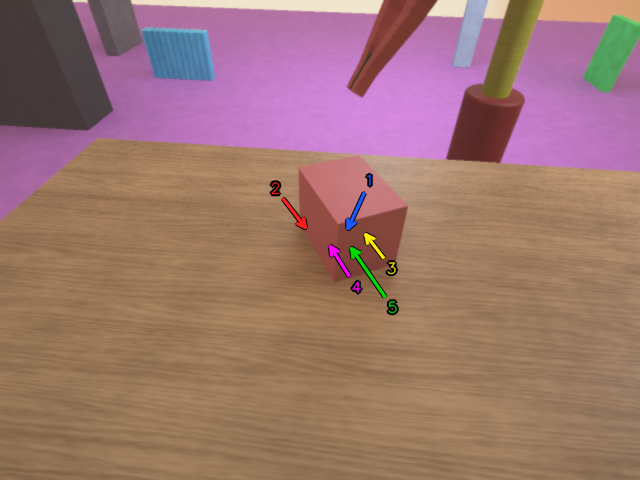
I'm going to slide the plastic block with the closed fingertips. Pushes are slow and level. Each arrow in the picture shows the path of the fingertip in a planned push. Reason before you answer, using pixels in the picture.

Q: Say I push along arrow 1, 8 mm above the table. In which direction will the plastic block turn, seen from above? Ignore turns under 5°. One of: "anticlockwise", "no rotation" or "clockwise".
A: Center of mass: [347, 215]
Path: [363, 193] to [348, 228]
Looking along the push, its line passes 1 mm right of the center of mass.
The fingertip meets that side 48° from head-on, so it slides along it, and the force ends up right of the center of mass.
That turns it counterclockwise.
Answer: anticlockwise
